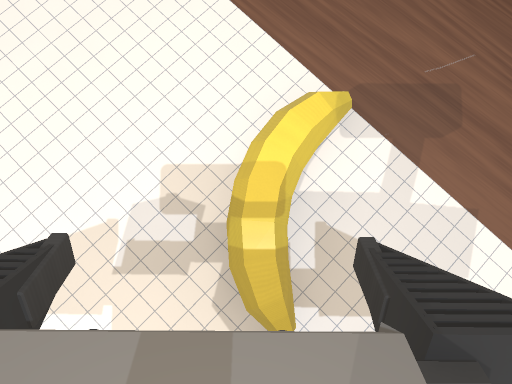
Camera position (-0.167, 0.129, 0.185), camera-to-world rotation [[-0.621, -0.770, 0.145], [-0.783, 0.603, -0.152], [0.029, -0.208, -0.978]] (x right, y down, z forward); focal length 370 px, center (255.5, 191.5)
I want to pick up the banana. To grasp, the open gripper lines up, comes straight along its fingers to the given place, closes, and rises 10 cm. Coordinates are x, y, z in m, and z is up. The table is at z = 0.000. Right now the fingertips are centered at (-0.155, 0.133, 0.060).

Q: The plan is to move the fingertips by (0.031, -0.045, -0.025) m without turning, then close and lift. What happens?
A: The fingers miss it, and close on air.

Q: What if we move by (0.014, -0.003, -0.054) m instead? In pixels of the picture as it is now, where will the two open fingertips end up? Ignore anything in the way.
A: (113, 227) and (308, 230)

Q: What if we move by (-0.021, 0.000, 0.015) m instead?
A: (88, 303) and (417, 305)

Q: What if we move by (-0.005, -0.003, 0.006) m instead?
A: (80, 253) and (377, 256)

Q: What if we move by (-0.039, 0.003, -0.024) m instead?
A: (153, 339) and (399, 340)
